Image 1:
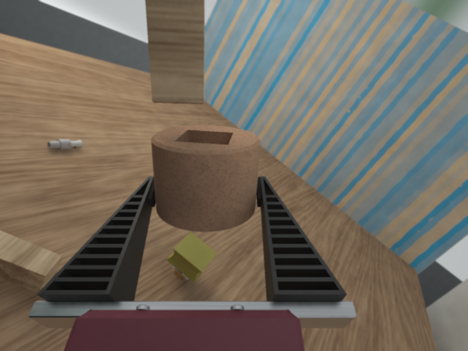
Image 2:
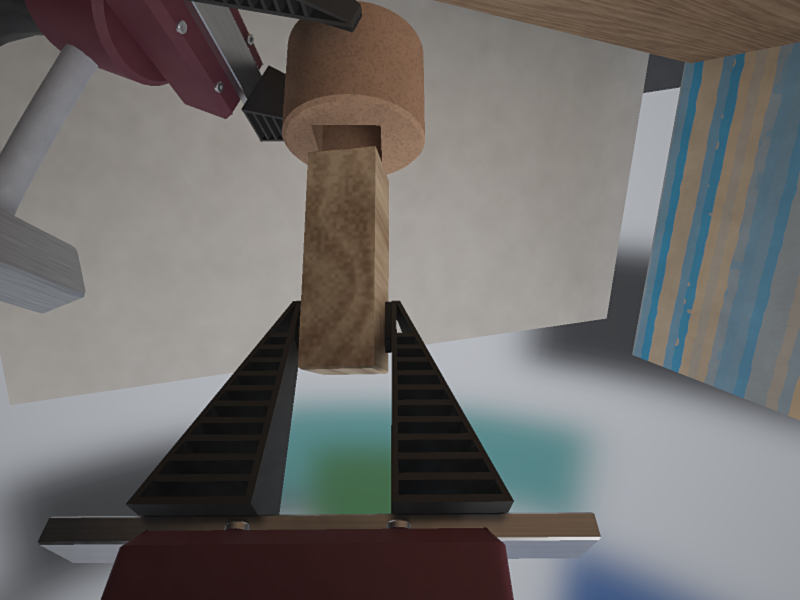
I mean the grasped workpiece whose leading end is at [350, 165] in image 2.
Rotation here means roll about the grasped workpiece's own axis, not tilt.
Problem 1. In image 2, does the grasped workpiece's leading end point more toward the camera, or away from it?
away
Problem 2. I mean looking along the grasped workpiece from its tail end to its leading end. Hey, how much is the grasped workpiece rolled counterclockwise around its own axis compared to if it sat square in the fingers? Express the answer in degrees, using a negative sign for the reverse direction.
10
